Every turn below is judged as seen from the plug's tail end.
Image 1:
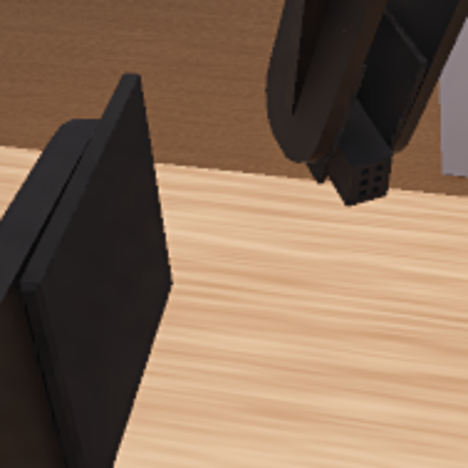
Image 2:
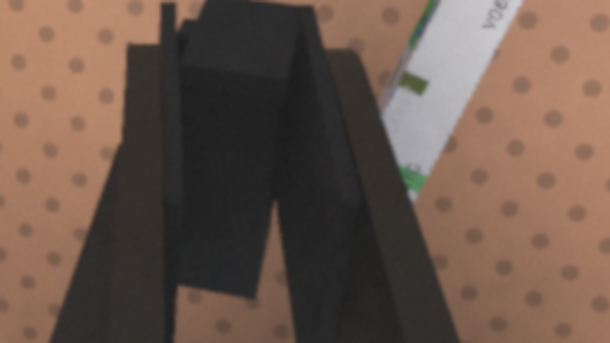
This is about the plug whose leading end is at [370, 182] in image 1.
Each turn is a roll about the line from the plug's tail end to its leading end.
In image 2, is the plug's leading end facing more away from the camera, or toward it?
Away
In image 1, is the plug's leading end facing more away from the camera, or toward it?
Toward
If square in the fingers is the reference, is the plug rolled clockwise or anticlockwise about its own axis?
Clockwise
